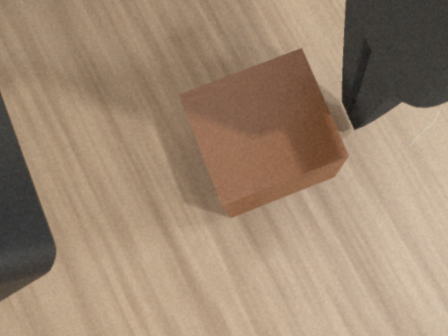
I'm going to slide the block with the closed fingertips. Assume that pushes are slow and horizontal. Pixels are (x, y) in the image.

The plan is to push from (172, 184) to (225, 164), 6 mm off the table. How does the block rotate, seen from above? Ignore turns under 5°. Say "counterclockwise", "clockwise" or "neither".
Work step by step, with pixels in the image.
In the image, it goes mostly right.
The center of mass is at (263, 139). Projected to the push's height, it's at (264, 148).
The push's line passes through the center of mass.
Pushing right, through the center of mass, slides it with almost no turn.
Answer: neither
